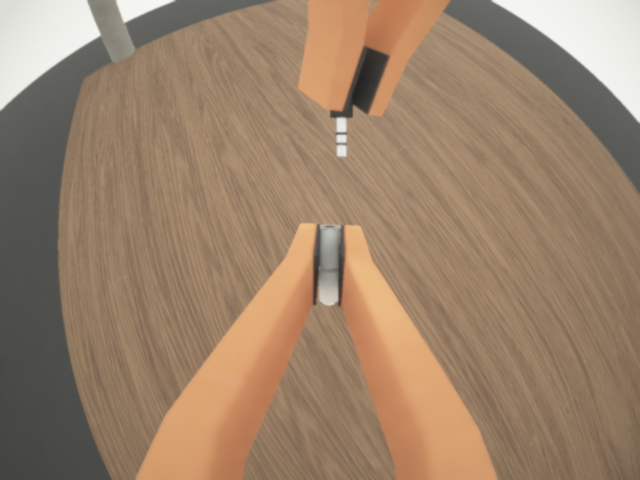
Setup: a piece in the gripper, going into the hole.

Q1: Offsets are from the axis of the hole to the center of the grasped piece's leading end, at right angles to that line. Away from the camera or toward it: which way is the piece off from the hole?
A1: toward
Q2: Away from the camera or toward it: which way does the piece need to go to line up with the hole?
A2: away
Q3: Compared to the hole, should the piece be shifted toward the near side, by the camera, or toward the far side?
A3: Toward the far side, 6 mm.
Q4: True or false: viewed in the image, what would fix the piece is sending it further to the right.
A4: False
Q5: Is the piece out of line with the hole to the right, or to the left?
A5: right
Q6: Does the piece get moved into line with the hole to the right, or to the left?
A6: left
